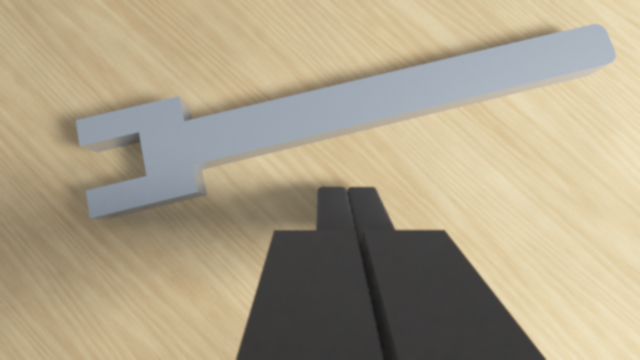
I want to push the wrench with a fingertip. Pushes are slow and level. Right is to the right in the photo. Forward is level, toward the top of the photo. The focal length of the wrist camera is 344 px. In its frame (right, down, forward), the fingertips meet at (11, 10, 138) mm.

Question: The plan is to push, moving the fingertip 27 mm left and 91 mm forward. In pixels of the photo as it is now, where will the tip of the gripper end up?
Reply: (282, 1)

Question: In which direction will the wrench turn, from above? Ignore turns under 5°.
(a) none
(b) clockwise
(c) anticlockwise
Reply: b

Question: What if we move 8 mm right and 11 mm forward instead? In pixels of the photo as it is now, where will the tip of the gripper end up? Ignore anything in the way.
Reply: (366, 178)
